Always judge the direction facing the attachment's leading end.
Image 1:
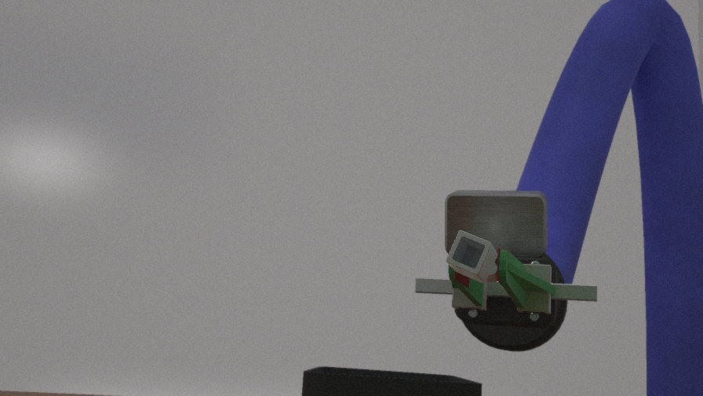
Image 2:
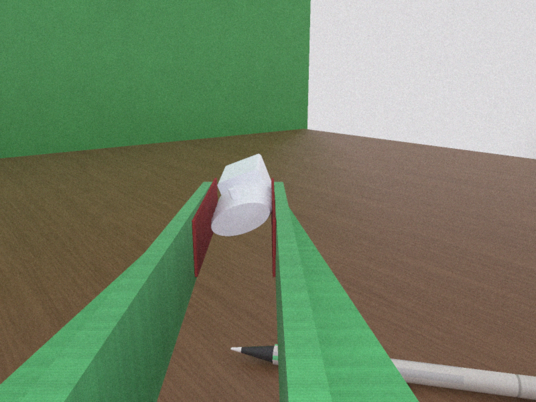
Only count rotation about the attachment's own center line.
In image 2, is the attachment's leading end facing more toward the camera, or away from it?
Away
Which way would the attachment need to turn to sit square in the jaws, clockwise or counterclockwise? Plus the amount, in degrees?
Counterclockwise, 21.1°
